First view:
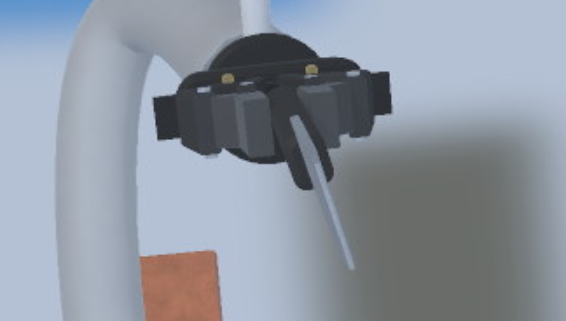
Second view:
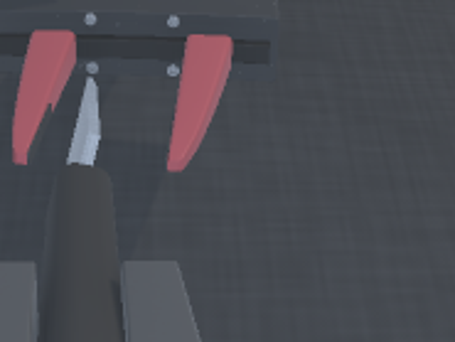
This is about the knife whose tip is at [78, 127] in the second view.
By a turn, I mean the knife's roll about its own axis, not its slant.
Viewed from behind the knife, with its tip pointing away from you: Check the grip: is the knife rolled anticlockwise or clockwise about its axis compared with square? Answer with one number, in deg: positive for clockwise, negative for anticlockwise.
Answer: 13
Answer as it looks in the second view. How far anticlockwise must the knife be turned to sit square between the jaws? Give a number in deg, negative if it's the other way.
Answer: 13
